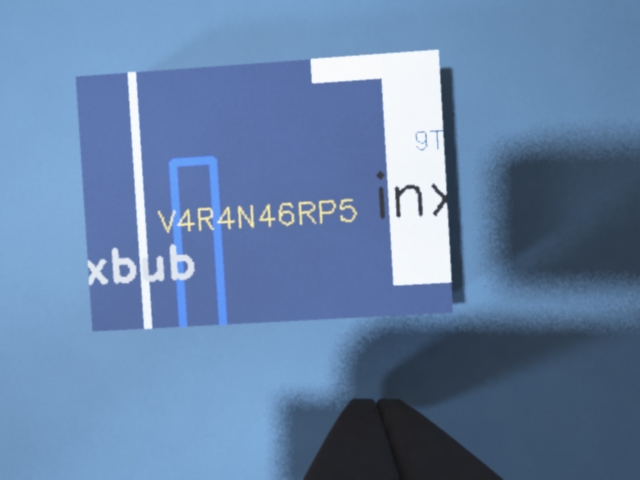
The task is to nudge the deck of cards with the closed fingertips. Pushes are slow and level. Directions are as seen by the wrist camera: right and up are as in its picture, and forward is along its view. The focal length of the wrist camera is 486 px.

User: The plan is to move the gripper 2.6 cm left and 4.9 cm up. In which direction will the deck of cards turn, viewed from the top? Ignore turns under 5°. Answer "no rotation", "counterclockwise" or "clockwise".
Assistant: no rotation

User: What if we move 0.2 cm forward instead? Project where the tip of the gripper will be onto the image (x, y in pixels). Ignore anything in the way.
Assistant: (374, 411)

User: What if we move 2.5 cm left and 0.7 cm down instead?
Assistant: (284, 439)

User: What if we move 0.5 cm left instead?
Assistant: (356, 414)

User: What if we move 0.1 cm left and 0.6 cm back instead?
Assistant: (373, 422)
